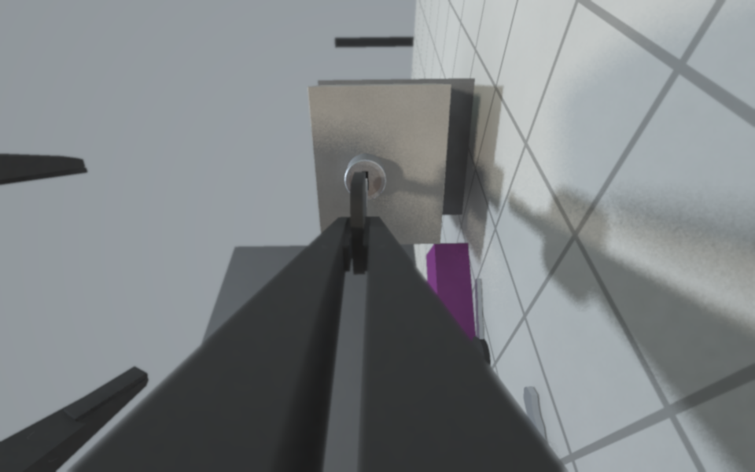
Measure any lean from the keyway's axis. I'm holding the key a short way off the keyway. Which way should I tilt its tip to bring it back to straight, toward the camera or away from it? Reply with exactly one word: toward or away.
toward
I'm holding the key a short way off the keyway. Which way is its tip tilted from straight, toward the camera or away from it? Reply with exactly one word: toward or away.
away
